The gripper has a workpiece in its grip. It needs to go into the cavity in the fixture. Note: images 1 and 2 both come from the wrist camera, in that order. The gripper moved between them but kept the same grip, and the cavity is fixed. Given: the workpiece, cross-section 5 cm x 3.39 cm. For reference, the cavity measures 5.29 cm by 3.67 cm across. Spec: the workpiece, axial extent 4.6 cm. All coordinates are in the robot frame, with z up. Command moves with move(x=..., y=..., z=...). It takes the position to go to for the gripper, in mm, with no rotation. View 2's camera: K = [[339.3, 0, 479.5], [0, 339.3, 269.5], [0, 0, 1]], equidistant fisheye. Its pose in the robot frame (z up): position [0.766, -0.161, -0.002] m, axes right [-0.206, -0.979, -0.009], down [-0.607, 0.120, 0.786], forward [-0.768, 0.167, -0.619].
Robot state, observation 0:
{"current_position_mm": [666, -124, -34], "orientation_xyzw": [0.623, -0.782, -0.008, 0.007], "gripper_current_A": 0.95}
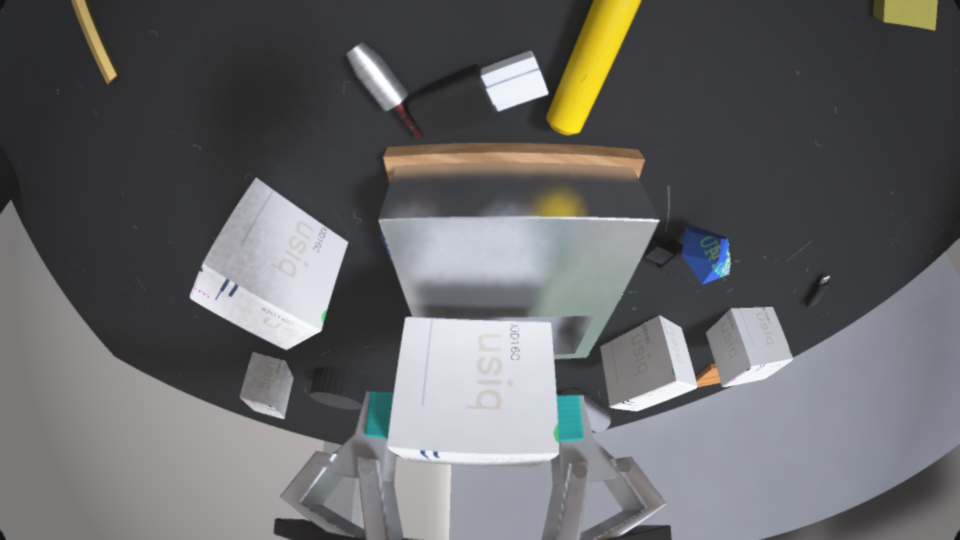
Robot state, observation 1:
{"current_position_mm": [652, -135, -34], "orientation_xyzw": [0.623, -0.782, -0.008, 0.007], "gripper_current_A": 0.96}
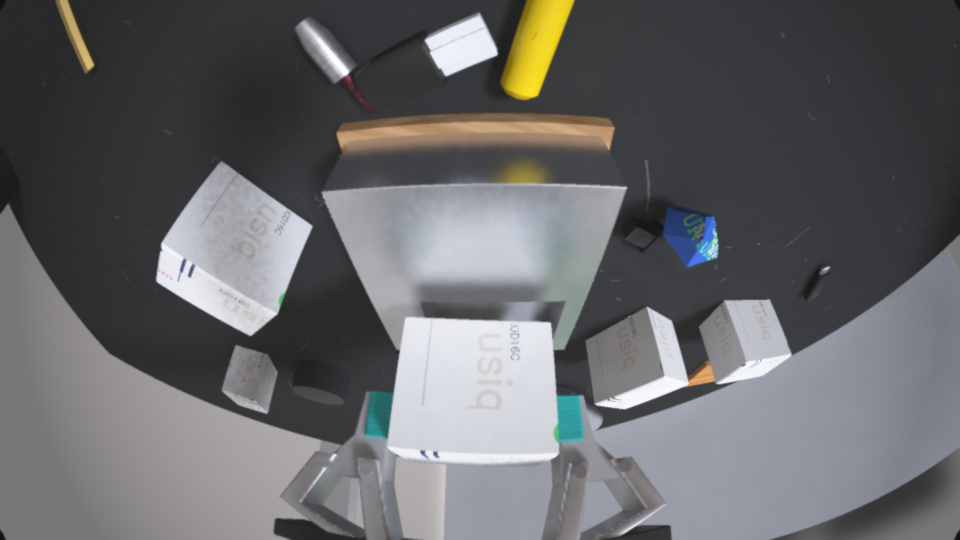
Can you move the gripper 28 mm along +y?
move(x=652, y=-107, z=-34)
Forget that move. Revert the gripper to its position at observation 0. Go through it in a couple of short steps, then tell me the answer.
Now at [652, -135, -34]
Move by [14, 11, 0]
x: 652 + 14 = 666
y: -135 + 11 = -124
z: -34 + 0 = -34
=> move(x=666, y=-124, z=-34)
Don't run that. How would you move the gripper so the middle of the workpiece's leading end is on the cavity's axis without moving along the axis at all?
move(x=648, y=-140, z=-34)
